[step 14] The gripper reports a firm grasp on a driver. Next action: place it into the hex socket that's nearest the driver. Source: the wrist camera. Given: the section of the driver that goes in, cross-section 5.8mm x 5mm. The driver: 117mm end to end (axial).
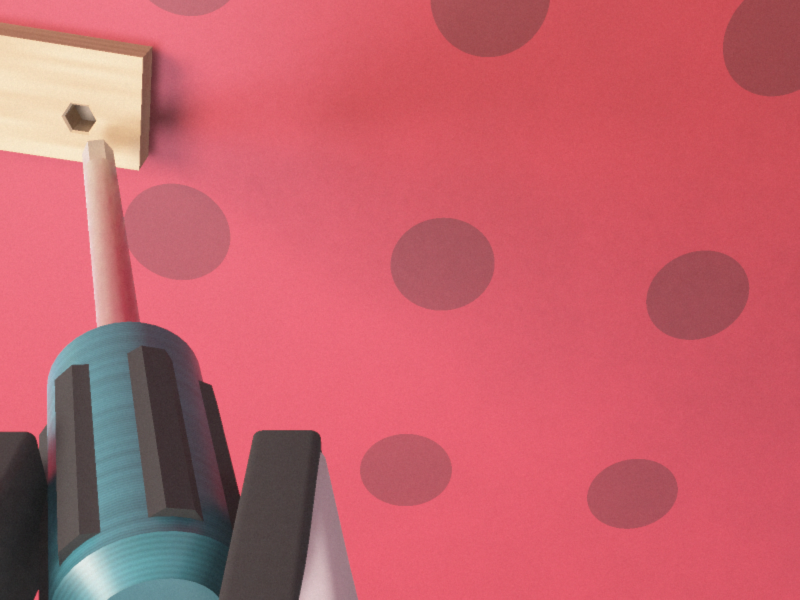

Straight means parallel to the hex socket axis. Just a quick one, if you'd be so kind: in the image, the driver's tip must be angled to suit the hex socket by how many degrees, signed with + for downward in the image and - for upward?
+3°
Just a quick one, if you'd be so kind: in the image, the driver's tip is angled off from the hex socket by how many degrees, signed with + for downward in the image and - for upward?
-3°
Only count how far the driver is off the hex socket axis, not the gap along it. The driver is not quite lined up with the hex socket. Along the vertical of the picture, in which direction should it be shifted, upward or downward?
Upward
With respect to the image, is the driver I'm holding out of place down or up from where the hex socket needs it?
down
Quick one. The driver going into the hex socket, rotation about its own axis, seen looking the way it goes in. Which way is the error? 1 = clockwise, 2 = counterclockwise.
2
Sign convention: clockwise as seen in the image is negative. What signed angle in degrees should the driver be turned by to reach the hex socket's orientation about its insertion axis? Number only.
-10
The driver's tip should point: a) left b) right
b
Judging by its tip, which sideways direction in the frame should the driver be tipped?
Right
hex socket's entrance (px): [80, 119]
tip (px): [97, 151]
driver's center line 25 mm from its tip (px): [104, 207]
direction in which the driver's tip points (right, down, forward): [-0.31, -0.51, 0.81]
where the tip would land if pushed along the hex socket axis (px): [108, 137]
